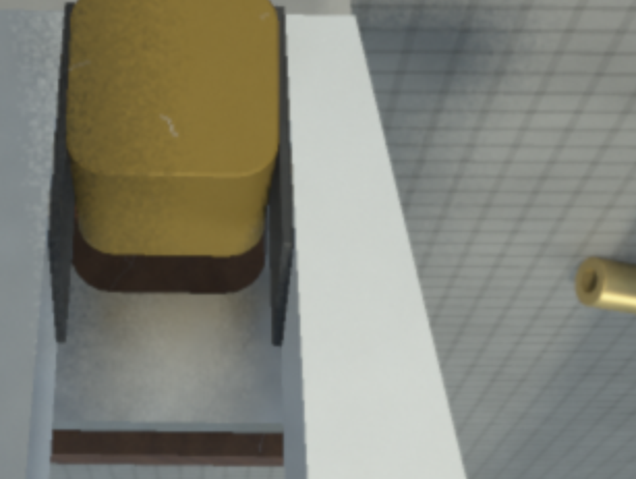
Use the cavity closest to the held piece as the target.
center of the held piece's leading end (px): [172, 167]
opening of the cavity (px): [169, 199]
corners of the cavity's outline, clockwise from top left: [75, 108], [266, 111], [267, 295], [68, 292]
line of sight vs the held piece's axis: 21°

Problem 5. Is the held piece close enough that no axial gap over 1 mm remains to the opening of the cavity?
no
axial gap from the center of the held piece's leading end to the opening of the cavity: 7.2 mm
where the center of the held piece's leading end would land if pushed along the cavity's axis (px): [172, 192]
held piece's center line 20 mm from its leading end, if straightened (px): [173, 86]
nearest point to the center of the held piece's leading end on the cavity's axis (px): [169, 174]

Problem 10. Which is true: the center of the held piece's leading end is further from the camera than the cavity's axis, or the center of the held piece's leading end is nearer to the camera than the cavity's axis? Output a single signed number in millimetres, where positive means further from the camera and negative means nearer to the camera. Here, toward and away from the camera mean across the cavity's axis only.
0.8

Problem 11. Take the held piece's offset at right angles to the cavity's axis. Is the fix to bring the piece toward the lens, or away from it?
Toward the lens, 0.8 mm.

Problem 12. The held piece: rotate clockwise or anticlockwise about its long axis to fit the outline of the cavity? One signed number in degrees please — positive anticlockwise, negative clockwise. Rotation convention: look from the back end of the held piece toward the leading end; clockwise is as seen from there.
0
